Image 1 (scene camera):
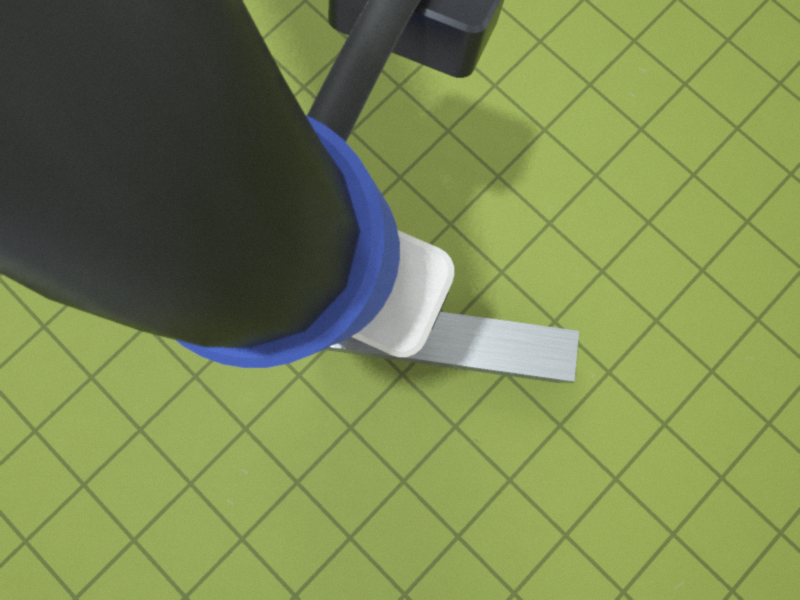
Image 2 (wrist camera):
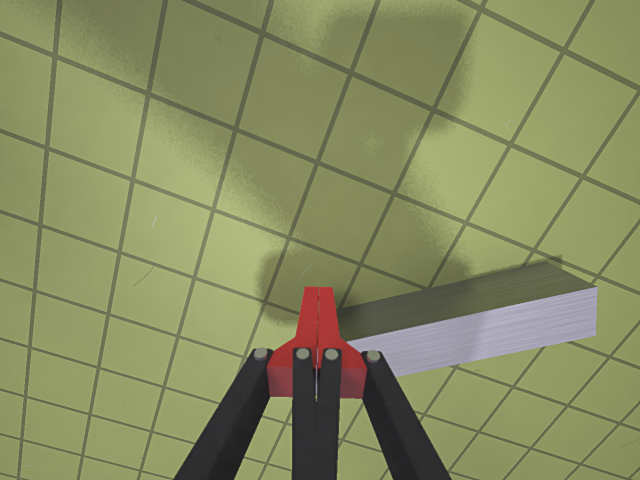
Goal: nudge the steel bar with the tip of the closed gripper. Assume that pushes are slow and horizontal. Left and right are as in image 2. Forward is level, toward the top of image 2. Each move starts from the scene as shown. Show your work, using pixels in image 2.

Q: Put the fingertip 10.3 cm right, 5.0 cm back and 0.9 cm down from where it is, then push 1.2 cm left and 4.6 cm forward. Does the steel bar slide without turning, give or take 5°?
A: Center of mass: (431, 326)
Path: (491, 366) to (485, 297)
Looking along the push, its line passes 3.2 cm right of the center of mass.
Pushing on the right turns it counterclockwise.
Answer: No

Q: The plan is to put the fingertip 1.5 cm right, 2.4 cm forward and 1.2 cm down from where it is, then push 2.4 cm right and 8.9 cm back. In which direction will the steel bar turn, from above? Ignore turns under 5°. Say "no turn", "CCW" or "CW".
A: Center of mass: (431, 326)
Path: (346, 248) to (380, 383)
Looking along the push, its line passes 3.4 cm right of the center of mass.
Pushing on the right turns it counterclockwise.
Answer: CCW

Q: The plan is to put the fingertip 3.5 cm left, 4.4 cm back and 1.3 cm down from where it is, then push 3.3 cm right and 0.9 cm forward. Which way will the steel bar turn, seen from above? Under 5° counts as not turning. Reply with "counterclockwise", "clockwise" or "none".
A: Center of mass: (431, 326)
Path: (261, 354) to (315, 342)
The line of the push goes through the center of mass.
That leaves almost no lever to turn it.
Answer: none

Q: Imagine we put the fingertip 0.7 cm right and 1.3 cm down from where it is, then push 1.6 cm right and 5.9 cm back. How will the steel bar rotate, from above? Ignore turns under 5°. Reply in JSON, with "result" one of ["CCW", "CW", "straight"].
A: Center of mass: (431, 326)
Path: (330, 287) to (355, 374)
Looking along the push, its line passes 4.8 cm right of the center of mass.
Pushing on the right turns it counterclockwise.
Answer: {"result": "CCW"}

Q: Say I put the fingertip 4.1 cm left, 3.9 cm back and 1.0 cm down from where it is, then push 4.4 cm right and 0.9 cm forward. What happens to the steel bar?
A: Center of mass: (431, 326)
Path: (248, 350) to (322, 337)
The line of the push goes through the center of mass.
That leaves almost no lever to turn it.
Answer: It slides along with almost no turn.
